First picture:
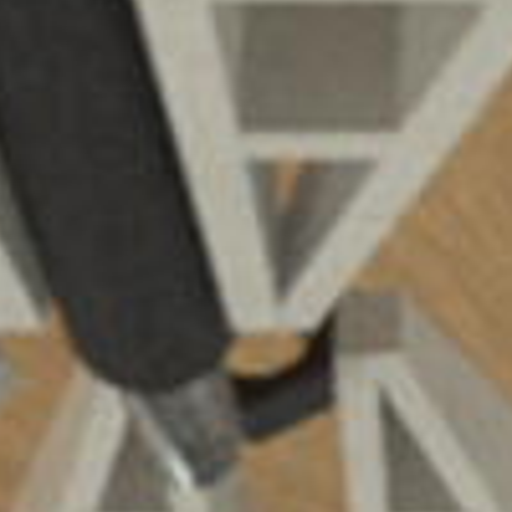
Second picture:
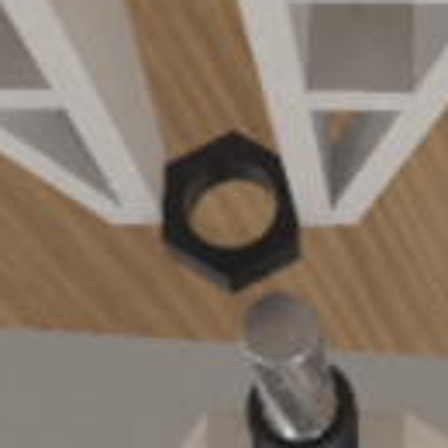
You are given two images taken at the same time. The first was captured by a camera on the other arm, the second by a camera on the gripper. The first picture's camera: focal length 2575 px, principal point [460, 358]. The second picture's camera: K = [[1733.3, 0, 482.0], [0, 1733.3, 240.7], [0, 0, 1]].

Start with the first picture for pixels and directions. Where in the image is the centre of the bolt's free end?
[191, 446]
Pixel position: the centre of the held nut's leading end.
[255, 326]
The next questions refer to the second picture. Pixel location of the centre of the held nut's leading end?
[236, 223]
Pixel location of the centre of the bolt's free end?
[279, 327]
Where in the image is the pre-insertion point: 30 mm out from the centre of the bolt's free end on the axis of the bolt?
[231, 151]
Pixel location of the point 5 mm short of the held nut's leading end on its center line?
[230, 203]
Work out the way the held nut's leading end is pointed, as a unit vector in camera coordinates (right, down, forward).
[-0.05, 0.27, 0.96]
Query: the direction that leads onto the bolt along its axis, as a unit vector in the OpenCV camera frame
[-0.02, 0.38, 0.93]
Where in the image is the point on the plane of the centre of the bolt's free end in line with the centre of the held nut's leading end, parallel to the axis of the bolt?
[237, 226]
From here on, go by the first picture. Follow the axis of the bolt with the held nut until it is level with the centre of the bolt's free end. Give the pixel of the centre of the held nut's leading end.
[254, 321]
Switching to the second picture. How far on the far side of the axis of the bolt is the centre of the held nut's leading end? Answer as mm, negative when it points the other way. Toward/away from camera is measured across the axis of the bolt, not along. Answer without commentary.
8.6
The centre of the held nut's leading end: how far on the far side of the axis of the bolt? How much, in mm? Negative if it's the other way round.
8.6
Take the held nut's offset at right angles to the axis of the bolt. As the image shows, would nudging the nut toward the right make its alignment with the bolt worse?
No
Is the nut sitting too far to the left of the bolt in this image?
Yes
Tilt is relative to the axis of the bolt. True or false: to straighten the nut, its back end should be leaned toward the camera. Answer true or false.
false
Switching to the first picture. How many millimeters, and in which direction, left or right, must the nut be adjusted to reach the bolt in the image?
5.3 mm, left
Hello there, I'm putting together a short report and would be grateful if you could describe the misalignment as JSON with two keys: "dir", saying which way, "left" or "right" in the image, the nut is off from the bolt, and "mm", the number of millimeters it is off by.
{"dir": "right", "mm": 5.3}
